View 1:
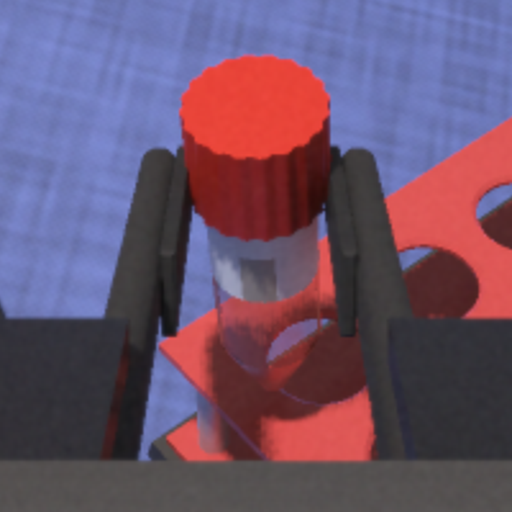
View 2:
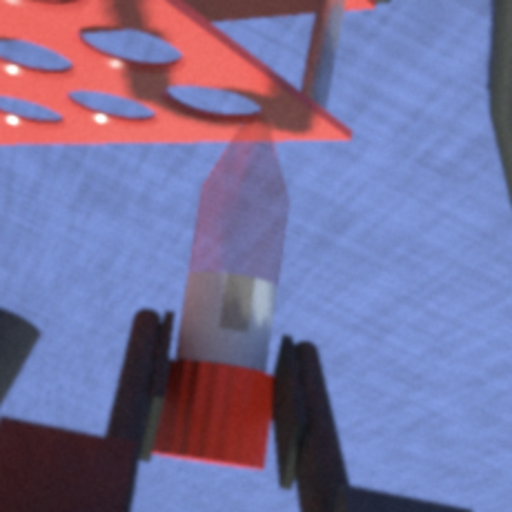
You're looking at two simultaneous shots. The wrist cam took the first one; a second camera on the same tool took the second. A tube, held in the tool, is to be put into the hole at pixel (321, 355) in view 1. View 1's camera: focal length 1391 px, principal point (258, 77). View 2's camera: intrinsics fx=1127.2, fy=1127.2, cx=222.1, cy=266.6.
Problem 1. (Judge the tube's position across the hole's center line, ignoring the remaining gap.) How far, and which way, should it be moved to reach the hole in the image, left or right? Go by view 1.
6.9 mm right
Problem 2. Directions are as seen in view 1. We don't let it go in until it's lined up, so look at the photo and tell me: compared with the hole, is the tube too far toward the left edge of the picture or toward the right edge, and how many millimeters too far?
Toward the left edge, 6.9 mm
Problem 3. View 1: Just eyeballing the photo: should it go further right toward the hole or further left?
It should go further right.
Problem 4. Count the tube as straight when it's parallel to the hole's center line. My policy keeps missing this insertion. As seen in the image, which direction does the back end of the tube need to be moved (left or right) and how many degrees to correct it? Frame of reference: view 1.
Right, 3 degrees
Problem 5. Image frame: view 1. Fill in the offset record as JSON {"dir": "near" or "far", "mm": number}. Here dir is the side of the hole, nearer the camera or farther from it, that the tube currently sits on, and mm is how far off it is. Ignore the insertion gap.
{"dir": "near", "mm": 7.1}
